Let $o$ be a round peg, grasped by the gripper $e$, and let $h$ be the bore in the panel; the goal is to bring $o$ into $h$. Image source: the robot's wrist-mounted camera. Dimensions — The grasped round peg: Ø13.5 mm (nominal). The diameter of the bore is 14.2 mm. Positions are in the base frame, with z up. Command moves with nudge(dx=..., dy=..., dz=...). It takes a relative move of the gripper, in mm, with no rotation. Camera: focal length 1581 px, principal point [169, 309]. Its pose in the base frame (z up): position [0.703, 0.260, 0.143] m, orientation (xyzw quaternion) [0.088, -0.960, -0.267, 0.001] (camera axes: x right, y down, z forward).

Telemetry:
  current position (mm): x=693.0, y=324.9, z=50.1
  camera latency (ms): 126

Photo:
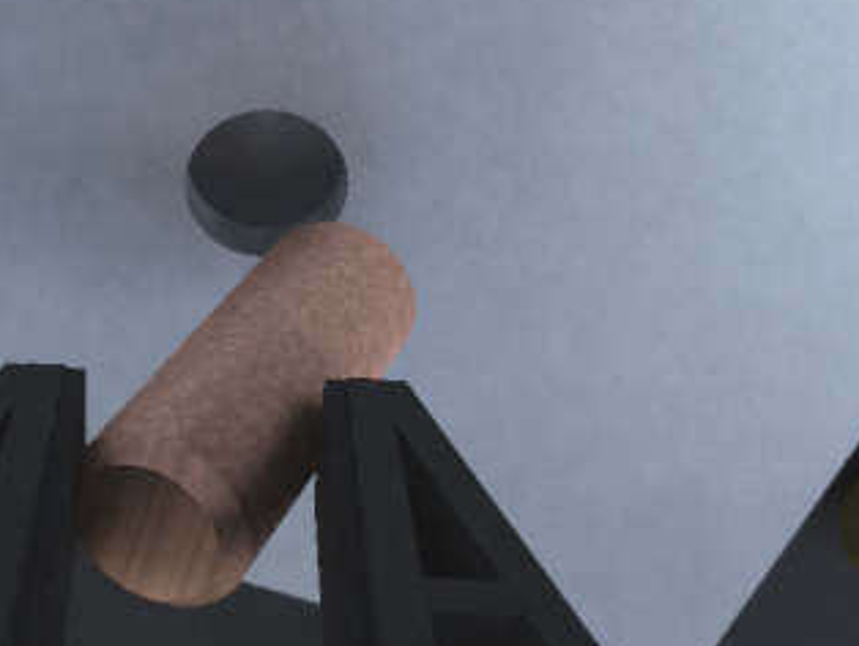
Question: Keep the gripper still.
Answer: nudge(dx=0.0, dy=0.0, dz=0.0)

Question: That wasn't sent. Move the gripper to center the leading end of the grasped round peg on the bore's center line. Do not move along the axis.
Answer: nudge(dx=7.4, dy=-4.2, dz=0.0)
